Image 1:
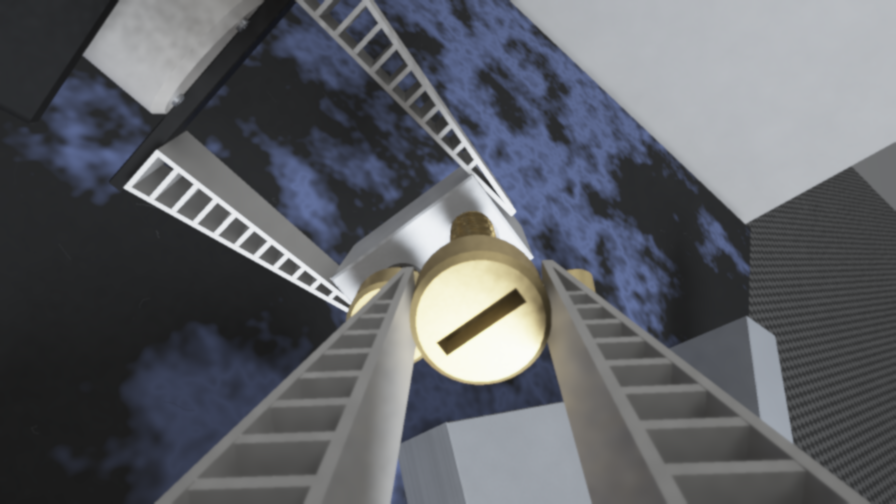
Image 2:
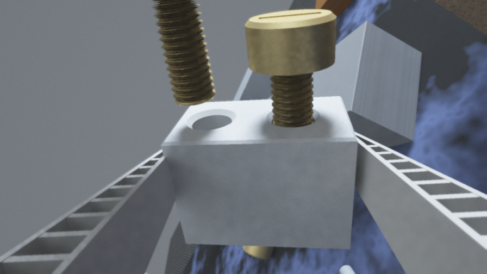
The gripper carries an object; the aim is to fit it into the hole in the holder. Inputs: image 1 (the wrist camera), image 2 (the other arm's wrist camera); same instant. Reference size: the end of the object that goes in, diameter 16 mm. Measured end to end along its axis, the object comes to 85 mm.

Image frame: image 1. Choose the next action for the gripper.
Move the object 6 mm toward the bottom of the picture. Then push it straight in.
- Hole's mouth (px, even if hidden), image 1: (472, 239)
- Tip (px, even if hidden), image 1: (472, 231)
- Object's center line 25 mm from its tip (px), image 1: (474, 249)
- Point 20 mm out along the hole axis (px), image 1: (472, 255)
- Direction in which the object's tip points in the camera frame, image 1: [0.02, -0.25, 0.97]
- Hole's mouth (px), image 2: (211, 118)
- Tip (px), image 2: (195, 98)
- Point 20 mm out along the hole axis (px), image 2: (203, 70)
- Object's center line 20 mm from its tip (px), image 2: (184, 45)
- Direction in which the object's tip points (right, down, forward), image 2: [0.13, 0.88, 0.46]
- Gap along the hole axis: 11 mm
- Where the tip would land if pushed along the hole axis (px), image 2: (200, 124)
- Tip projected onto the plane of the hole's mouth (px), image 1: (472, 224)
